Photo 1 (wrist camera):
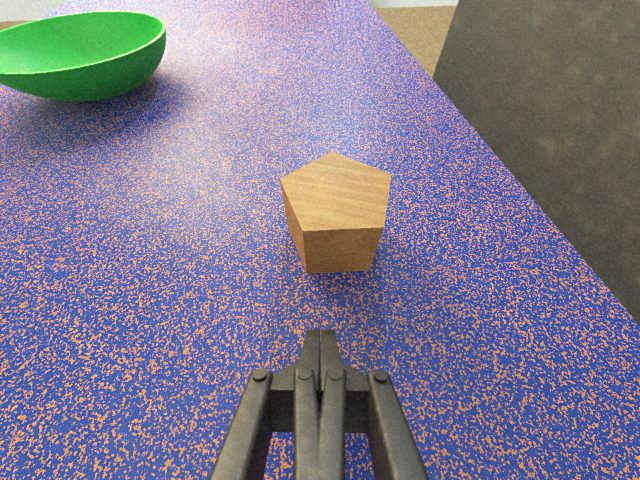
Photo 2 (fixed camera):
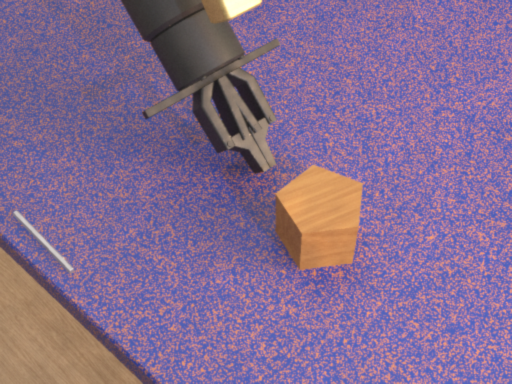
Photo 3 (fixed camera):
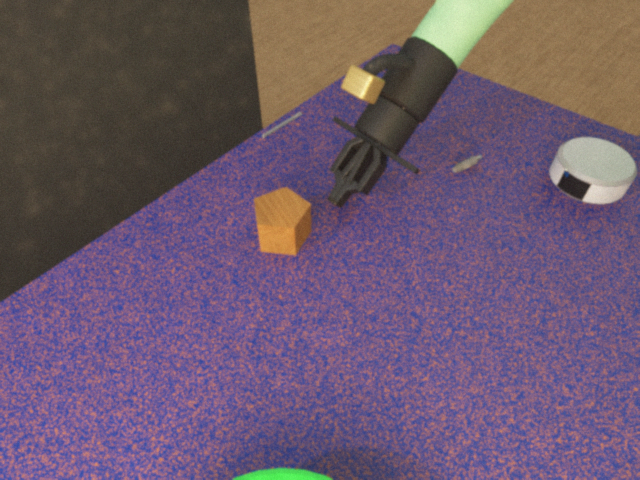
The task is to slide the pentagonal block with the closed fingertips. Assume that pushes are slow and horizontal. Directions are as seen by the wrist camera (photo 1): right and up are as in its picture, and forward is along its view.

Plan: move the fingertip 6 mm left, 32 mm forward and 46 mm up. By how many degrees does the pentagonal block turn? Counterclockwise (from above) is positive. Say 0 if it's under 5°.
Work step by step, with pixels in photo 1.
The push goes from (320, 345) to (310, 245).
In photo 1, it goes mostly up.
The center of mass is at (335, 216). Projected to the push's height, it's at (334, 229).
The push's line passes left of the center of mass.
Pushing up, left of the center of mass, turns it clockwise.
Answer: -18
